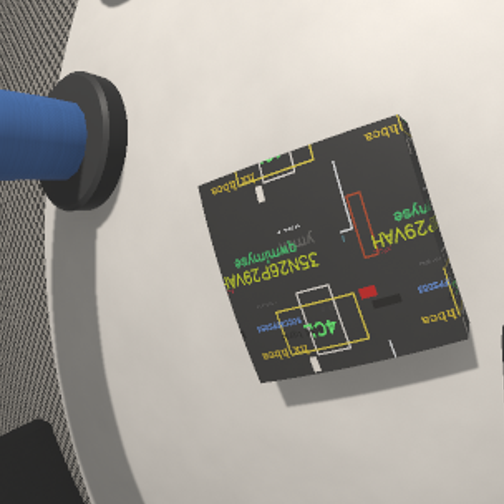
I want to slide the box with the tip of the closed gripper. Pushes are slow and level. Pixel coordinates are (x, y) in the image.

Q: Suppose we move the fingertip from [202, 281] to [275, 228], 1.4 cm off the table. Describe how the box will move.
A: It slides, and turns clockwise by about 20° (seen from above).
